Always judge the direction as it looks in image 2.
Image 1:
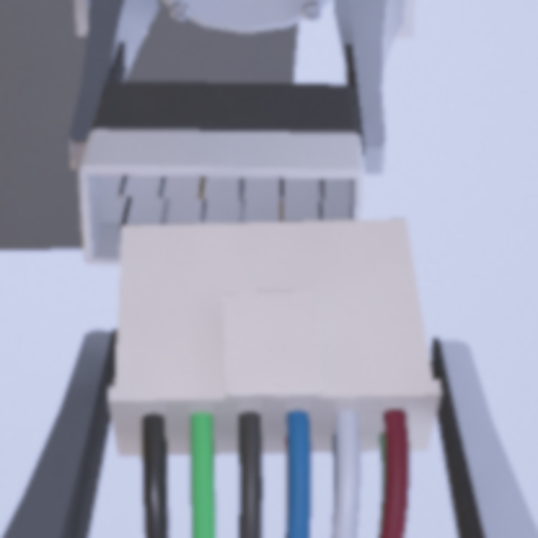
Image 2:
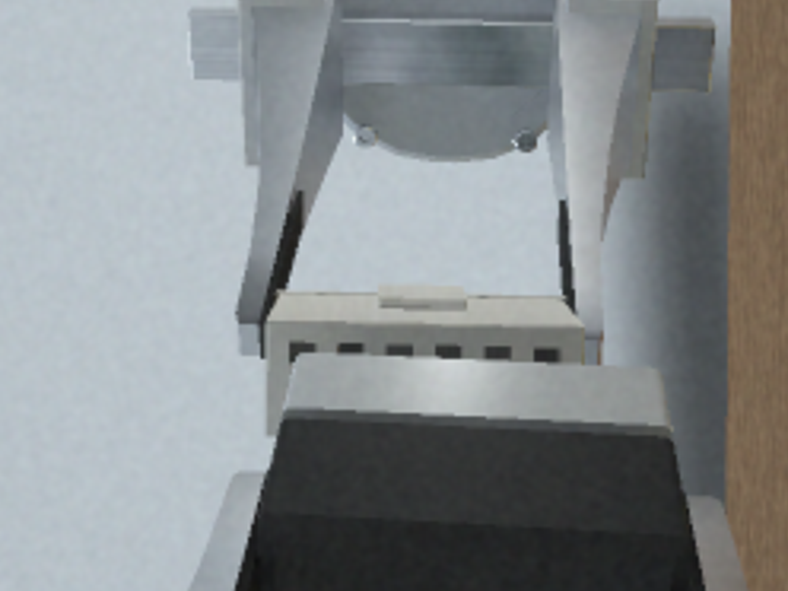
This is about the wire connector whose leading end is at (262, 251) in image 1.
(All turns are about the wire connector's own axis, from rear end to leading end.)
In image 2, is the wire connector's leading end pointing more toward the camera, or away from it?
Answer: Toward
